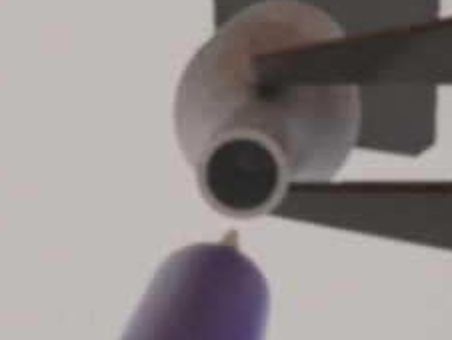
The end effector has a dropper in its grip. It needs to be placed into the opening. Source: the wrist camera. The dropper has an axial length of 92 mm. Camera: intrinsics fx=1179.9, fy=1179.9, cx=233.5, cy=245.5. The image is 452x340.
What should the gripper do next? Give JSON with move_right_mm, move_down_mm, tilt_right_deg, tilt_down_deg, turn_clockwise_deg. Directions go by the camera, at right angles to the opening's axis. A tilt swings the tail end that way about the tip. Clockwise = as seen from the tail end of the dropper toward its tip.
{"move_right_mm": 0.2, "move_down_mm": -5.4, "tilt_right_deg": 0, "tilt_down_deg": -1, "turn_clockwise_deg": 0}
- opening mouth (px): (241, 174)
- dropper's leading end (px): (232, 233)
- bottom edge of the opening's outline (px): (241, 211)
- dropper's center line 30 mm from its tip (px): (206, 308)
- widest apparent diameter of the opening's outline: 75 px
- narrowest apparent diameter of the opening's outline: 73 px
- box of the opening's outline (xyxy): [205, 137, 279, 211]
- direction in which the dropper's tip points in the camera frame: [0.09, -0.27, 0.96]
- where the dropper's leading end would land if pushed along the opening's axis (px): (240, 213)
